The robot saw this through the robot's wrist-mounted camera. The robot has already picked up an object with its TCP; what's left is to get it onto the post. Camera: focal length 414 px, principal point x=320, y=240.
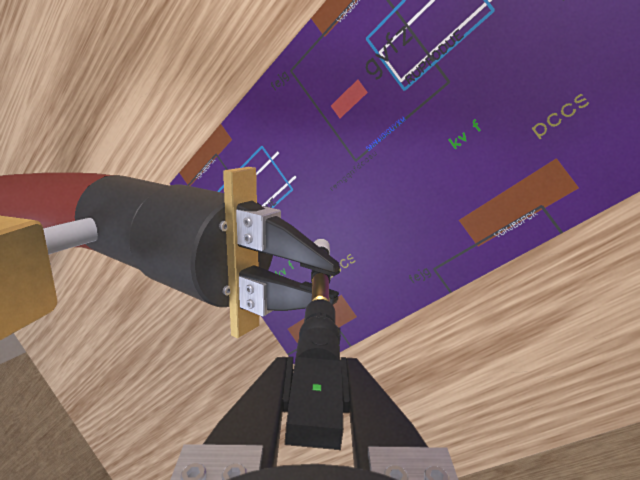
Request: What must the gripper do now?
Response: It's lined up and straight, so slide it straight on.

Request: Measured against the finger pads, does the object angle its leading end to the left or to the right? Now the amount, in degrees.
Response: Right, 1°

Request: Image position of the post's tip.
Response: x=320, y=305

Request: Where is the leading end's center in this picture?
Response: x=320, y=312

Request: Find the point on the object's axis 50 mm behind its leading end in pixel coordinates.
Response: x=315, y=403

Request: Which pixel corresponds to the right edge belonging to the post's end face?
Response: x=327, y=305

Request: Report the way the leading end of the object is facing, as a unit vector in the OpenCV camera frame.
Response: [0.03, -0.32, 0.95]

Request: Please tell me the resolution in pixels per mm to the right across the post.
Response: 2.6

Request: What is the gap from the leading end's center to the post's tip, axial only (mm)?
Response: 5.4 mm

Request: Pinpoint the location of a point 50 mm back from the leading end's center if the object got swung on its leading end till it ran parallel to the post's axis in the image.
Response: x=319, y=406

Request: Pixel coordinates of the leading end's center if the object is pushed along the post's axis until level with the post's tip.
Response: x=320, y=305
